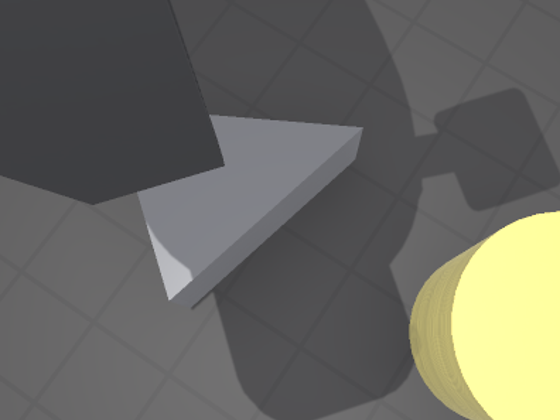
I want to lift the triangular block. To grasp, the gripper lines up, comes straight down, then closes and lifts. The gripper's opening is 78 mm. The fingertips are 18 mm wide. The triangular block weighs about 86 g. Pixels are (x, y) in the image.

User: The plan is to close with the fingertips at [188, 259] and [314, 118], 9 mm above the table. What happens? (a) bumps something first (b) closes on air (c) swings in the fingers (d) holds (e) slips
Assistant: a
